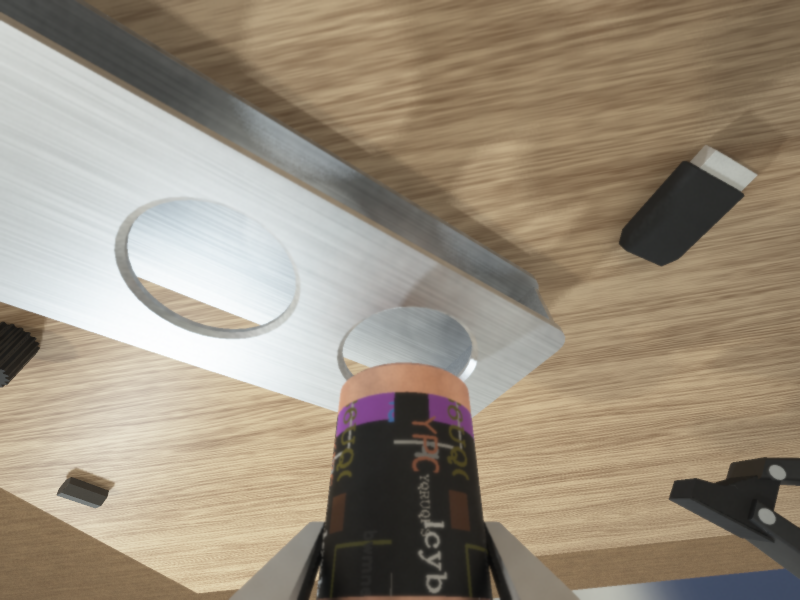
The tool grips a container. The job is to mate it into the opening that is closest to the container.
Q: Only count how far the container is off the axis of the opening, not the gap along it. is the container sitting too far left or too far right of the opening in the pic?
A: too far left
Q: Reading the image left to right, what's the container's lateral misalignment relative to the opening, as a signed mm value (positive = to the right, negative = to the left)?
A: -2.2 mm
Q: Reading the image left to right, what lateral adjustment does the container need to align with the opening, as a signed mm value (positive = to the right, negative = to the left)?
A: +2.2 mm
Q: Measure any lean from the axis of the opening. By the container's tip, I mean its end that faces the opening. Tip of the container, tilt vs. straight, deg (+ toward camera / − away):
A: 10.4°
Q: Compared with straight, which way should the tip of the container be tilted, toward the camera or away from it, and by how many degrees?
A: Away from the camera, 10.4°
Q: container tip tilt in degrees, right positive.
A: 2.9
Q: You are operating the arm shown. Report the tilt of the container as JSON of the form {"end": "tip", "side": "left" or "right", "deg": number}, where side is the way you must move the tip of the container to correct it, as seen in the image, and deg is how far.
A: {"end": "tip", "side": "left", "deg": 2.9}
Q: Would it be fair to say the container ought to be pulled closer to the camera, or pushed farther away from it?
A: pulled
